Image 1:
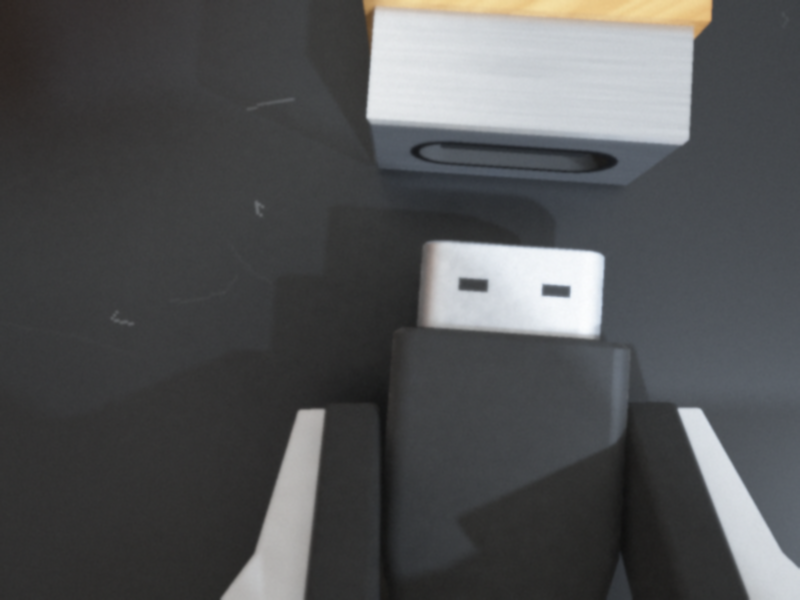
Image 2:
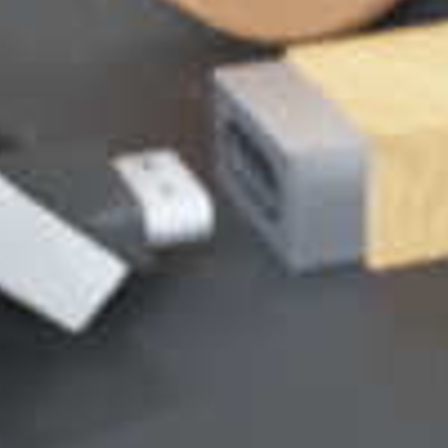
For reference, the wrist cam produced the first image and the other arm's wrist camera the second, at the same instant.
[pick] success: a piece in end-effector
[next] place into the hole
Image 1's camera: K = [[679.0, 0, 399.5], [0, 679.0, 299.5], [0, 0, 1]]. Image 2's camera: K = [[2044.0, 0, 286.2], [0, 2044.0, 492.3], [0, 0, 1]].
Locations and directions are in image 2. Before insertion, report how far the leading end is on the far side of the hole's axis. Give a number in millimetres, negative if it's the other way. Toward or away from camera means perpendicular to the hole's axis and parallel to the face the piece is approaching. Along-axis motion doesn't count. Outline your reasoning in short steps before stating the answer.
Image 2: leading end at [188, 193], hole at [251, 168]
Image 1: leading end at [512, 249], hole at [512, 157]
Let g be the gap along the axis, d the offset away from image 2's camera, and s the offset downward in image 2
s ≈ 1.9 mm
In image 2 it looks 9.1 mm out along the axis: 0.95 g + 0.31 d = 9.1
In image 1 it looks 0.6 mm across the axis (right is positive): -0.95 d + 0.32 s = 0.6
Solving: g = 9.6 mm, d = 0.0 mm
Final answer: 0.0
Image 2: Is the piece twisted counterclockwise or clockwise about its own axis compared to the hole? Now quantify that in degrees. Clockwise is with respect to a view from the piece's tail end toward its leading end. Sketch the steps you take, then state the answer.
Across its leading end, its midline runs from [187, 172] to [189, 214]
Matched to the hole, that would run from [187, 172] to [189, 214]
So it's rolled about 0°
Final answer: 0 degrees
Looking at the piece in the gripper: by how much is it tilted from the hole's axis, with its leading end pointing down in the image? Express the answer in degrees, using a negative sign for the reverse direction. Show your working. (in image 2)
Leading end at [188, 193]
10 mm back along its center line: [118, 205]
If it were straight, that would be at [118, 205]
The difference has a component of 0.0 px up in the image
At about 7.51 px/mm, that's 0.0 / 7.51 = 0.0 mm
Its tail end leans asin(0.0 / 10) = 0° that way
Final answer: 0
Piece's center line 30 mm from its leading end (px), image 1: [494, 533]
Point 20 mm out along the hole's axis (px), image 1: [501, 346]
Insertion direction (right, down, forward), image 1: [0.07, -1.00, 0.06]
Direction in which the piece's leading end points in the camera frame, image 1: [0.07, -1.00, 0.06]
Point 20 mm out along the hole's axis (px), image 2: [112, 192]
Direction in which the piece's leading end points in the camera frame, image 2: [0.93, -0.21, 0.29]
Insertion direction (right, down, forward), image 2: [0.93, -0.21, 0.29]
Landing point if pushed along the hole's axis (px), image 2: [254, 182]
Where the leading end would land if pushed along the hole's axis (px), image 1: [518, 162]
